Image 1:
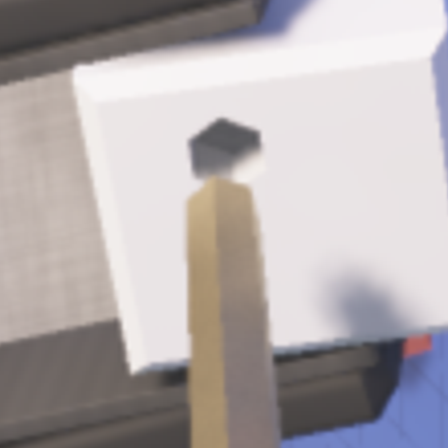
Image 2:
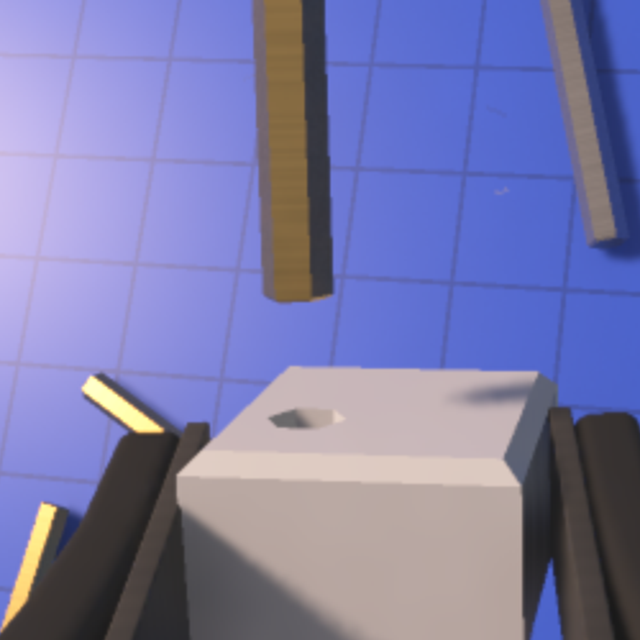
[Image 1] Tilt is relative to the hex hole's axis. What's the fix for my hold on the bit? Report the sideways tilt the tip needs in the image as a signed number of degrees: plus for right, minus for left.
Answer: 3°
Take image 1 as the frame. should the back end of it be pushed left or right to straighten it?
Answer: left
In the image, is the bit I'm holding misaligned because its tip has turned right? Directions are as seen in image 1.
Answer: No
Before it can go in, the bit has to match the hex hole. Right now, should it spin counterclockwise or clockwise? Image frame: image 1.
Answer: clockwise
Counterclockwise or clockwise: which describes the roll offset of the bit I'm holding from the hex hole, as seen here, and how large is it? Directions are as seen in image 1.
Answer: Counterclockwise, 5°.
